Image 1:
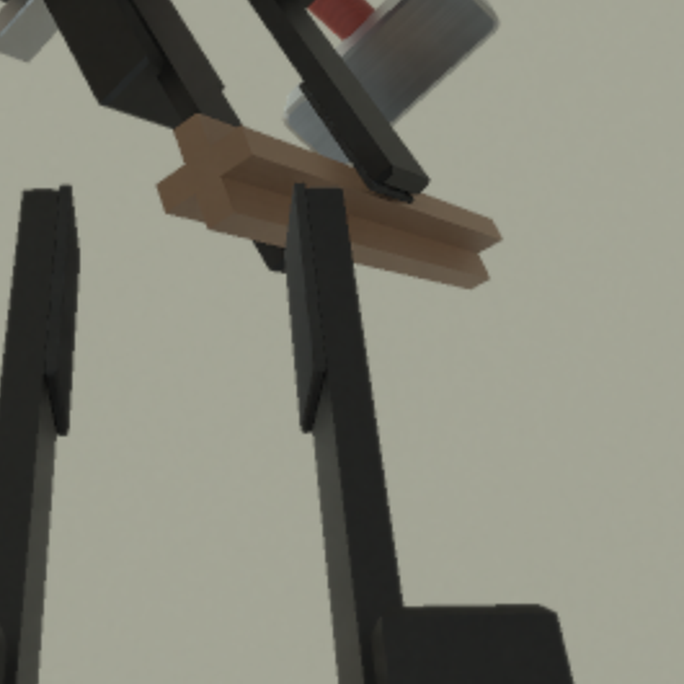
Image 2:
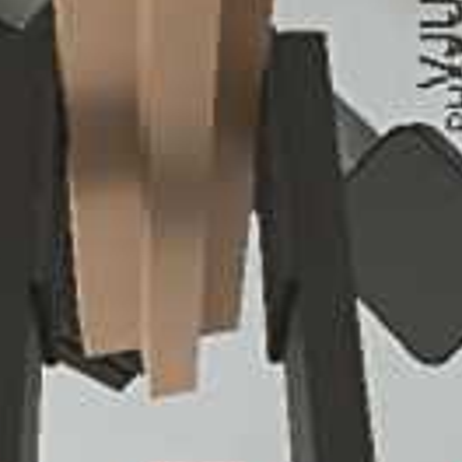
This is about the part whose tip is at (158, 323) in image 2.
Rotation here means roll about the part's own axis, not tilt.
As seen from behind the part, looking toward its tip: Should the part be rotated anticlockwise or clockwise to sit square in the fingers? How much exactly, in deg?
10° clockwise

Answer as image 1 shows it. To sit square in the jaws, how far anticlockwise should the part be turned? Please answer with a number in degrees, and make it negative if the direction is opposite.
10

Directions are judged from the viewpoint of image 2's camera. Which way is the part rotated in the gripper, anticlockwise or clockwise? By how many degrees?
10° anticlockwise
